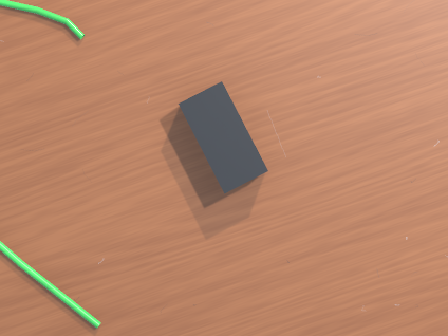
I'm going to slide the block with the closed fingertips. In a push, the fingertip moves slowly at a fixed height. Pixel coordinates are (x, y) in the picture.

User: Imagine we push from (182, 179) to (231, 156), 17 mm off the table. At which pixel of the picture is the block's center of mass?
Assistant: (223, 137)

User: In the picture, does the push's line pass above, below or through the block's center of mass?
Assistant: Below it

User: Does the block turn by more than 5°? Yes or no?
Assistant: Yes
